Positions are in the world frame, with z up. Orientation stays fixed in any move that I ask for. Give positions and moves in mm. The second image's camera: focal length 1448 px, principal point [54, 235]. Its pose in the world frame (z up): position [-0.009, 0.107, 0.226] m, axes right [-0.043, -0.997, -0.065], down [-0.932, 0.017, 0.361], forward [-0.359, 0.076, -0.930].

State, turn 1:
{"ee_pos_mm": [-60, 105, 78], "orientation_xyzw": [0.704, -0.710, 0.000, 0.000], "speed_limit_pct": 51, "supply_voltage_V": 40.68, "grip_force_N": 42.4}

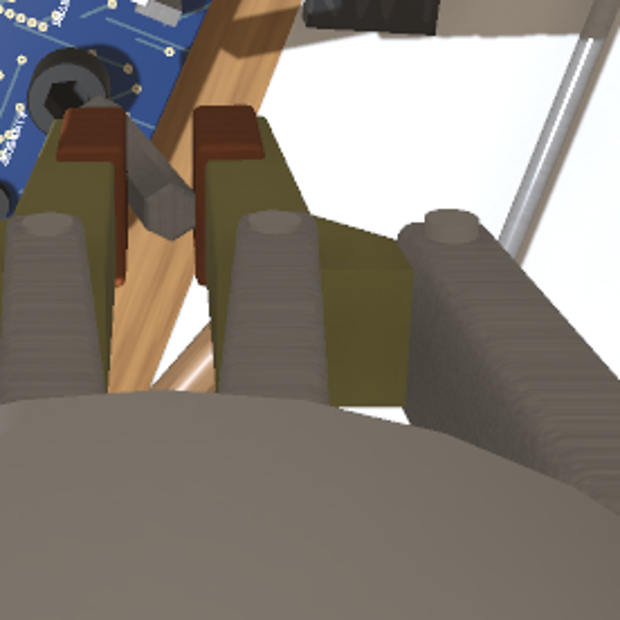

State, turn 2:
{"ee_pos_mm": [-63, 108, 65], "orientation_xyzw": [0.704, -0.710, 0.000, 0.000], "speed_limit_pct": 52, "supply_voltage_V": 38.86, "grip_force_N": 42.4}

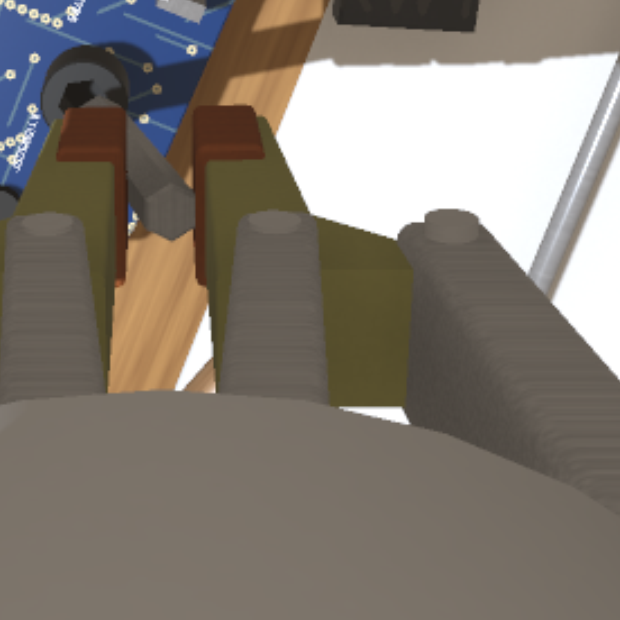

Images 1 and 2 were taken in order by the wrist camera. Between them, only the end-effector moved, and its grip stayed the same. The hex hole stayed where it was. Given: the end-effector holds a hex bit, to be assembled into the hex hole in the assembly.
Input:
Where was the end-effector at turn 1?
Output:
[-60, 105, 78]
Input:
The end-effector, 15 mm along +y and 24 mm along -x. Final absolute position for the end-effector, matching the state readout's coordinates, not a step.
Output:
[-87, 123, 65]
